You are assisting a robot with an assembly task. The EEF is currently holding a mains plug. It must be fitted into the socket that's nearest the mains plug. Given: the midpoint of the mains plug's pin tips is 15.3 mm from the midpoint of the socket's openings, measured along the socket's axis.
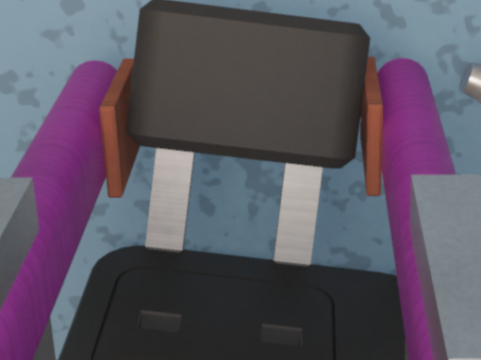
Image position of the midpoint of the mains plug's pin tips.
(228, 255)
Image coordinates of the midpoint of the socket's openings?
(220, 327)
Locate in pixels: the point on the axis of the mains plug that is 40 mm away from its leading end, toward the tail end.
(255, 25)
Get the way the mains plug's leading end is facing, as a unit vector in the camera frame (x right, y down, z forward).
[-0.12, 0.99, 0.05]
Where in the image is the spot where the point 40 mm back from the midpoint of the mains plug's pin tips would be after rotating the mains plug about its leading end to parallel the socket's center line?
(253, 40)
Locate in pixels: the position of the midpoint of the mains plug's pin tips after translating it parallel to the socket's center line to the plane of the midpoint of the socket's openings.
(219, 328)
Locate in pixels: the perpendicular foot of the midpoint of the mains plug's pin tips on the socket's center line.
(229, 255)
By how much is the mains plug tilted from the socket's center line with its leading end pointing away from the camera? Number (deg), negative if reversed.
-20
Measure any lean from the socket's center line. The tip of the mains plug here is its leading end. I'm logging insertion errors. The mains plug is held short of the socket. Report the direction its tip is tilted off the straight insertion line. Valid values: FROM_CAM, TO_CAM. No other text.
TO_CAM
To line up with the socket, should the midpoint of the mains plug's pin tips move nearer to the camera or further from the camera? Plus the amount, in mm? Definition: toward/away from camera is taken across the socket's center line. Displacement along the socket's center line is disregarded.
Further, 0.1 mm
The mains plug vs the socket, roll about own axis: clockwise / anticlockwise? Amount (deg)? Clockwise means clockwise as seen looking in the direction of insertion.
0°
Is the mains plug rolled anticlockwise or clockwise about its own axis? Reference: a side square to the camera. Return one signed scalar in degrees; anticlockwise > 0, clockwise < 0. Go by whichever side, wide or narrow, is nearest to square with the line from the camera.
-1
